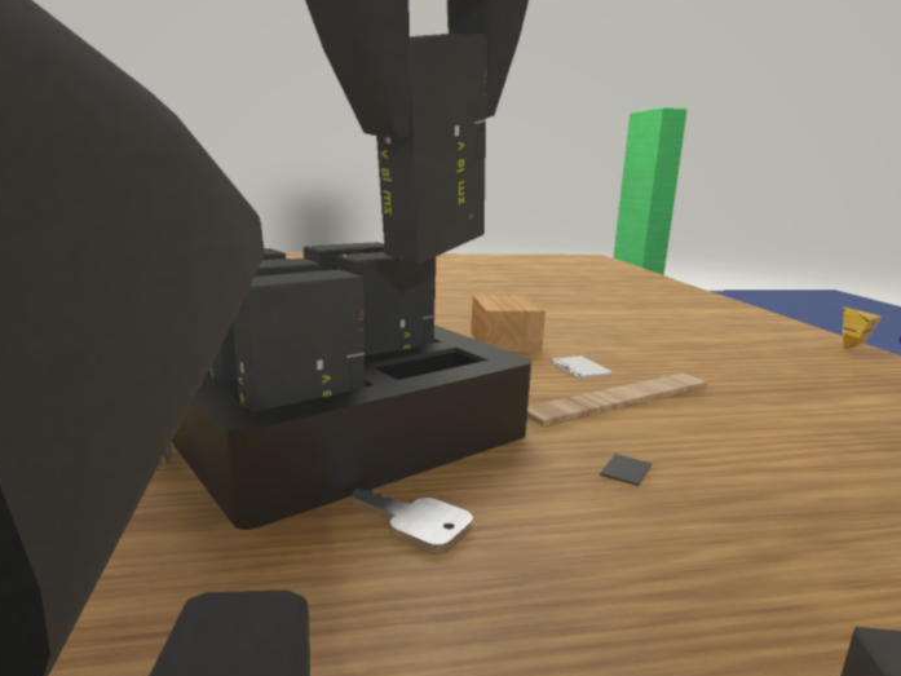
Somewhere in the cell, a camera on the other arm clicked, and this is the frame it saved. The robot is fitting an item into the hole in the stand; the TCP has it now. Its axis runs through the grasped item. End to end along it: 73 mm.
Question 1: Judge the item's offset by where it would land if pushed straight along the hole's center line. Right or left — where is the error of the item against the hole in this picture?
Right
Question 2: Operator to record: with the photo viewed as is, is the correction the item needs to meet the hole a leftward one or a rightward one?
Leftward
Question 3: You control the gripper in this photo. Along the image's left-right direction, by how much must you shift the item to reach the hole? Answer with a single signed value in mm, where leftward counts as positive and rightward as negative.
+1.6 mm
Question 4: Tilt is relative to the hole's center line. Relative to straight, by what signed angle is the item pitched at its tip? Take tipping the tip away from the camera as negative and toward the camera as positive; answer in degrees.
-13°
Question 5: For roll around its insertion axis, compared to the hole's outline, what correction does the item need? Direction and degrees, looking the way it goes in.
Clockwise 13°
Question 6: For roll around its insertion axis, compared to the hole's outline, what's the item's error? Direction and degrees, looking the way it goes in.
Counterclockwise 13°
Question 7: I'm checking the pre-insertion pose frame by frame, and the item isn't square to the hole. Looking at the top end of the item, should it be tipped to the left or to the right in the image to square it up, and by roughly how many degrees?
To the right, about 3°
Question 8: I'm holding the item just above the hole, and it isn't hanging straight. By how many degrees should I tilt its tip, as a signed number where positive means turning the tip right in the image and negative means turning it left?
-3°
